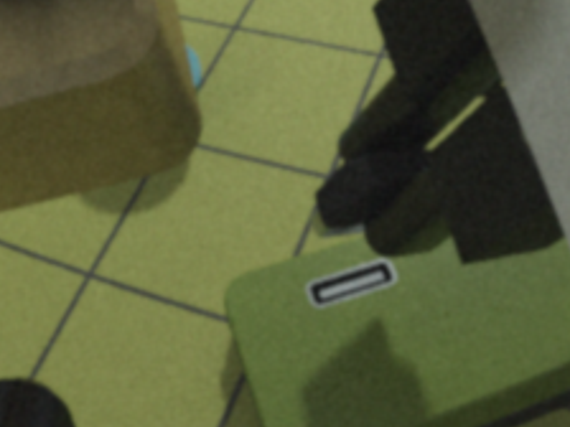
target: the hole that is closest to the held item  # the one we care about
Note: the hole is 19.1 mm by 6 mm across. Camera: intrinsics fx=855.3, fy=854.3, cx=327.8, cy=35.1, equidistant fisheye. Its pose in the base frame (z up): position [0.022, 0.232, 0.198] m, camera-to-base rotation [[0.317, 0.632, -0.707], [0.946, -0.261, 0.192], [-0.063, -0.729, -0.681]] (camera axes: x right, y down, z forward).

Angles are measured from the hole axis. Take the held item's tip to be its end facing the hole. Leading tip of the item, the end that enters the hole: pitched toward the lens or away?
Away

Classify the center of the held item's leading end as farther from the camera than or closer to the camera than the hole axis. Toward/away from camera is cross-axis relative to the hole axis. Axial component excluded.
farther

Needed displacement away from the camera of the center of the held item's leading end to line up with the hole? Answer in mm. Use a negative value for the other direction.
-5.4

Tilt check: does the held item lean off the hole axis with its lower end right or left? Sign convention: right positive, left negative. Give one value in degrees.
-26.7

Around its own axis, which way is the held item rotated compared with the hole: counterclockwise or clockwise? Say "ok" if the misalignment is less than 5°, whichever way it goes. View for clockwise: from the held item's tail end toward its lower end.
ok

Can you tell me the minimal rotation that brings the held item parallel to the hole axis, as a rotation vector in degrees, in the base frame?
[23, -17, 0]

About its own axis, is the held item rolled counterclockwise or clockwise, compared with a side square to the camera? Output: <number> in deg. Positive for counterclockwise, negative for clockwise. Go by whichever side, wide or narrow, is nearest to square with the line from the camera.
-30.7

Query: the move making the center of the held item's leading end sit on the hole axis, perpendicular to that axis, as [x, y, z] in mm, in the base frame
[4.9, -2.3, 0.0]

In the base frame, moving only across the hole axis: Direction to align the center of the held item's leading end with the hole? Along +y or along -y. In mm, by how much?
-y, 2.3 mm

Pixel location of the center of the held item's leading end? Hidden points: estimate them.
(350, 222)

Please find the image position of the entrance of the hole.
(351, 283)

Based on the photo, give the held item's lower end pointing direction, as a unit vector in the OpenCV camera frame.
[-0.40, 0.56, 0.73]

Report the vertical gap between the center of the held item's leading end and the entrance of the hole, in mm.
16.7 mm

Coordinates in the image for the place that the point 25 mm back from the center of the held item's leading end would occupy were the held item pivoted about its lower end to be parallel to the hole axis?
(345, 149)

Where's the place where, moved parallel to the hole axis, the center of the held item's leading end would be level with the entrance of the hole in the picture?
(353, 262)

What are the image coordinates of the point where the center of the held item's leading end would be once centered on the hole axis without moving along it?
(348, 243)
